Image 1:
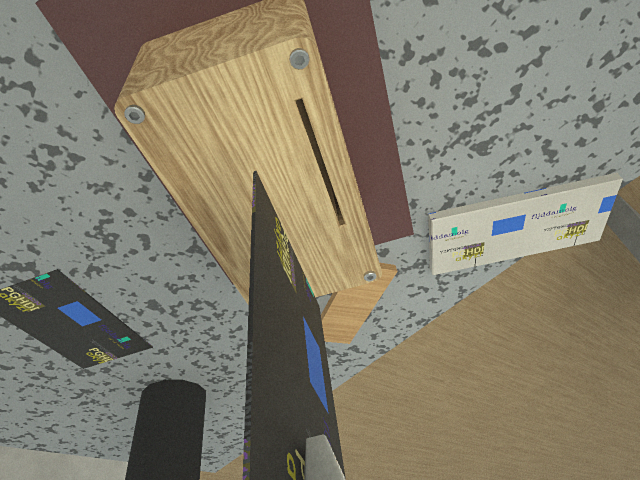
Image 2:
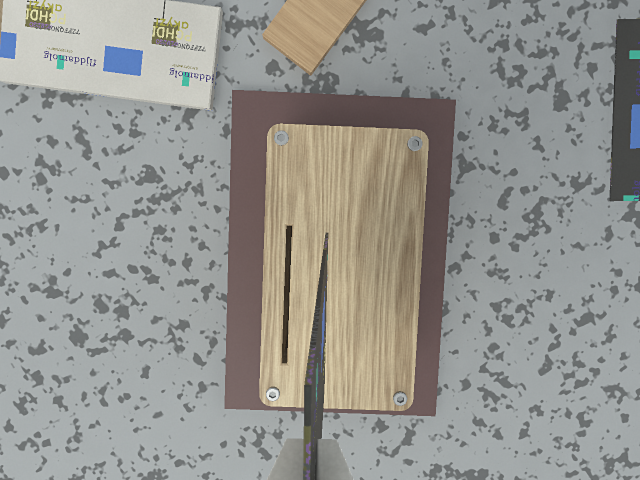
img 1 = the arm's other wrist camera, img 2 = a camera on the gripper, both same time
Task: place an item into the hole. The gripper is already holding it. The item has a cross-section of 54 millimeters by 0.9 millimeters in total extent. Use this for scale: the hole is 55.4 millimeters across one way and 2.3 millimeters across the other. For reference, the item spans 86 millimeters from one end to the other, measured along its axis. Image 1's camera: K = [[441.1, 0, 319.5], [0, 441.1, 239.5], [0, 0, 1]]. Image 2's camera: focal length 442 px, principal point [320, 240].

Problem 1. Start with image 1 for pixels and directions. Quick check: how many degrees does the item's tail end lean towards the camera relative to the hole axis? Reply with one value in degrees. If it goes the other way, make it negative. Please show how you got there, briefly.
If it were straight, the item would be seen about 45° from end-on
It's seen about 36° from end-on
Its tail end leans 45 - 36 = 9° closer to the camera, so its leading end points farther from the camera
Answer: 9
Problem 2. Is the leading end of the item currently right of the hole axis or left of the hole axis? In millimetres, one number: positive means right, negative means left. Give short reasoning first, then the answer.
Leading end at [290, 246], hole at [323, 171]
Gap along the axis ≈ 29.9 mm
Pushed straight in, it lands at [284, 185]
Its miss has a component of 40.3 px left
Scale that way ≈ 2.87 px/mm
Offset = 40.3 / 2.87 = 14.0 mm
Answer: -14.0
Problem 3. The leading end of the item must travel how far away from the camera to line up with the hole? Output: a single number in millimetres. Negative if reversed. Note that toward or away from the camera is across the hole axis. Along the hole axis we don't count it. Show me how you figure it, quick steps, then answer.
Image 1: leading end at [290, 246], hole at [323, 171]
Image 2: leading end at [325, 313], hole at [286, 295]
Let g be the gap along the axis, d the offset away from image 1's camera, and s the offset to the right in image 1
s ≈ -14.0 mm
In image 1 it looks 20.0 mm out along the axis: 0.59 g + 0.8 d + 0.06 s = 20.0
In image 2 it looks 1.6 mm out along the axis: 0.22 g - 0.97 d + 0.08 s = 1.6
Solving: g = 29.9 mm, d = 4.0 mm
Answer: -4.0
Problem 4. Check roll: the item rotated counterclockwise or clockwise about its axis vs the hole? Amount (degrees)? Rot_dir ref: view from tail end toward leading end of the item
Counterclockwise, 1°
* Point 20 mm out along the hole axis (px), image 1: [330, 208]
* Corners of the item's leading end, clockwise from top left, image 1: [255, 175], [258, 174], [318, 302], [315, 303]
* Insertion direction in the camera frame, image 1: [-0.11, -0.70, 0.71]
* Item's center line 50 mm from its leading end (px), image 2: [317, 404]
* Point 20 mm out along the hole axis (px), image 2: [282, 307]
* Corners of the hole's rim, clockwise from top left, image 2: [286, 225], [292, 225], [287, 363], [281, 363]
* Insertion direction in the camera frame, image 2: [-0.01, -0.08, 1.00]
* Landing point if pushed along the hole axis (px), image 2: [323, 294]
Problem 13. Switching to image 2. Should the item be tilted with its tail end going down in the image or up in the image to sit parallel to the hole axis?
Up
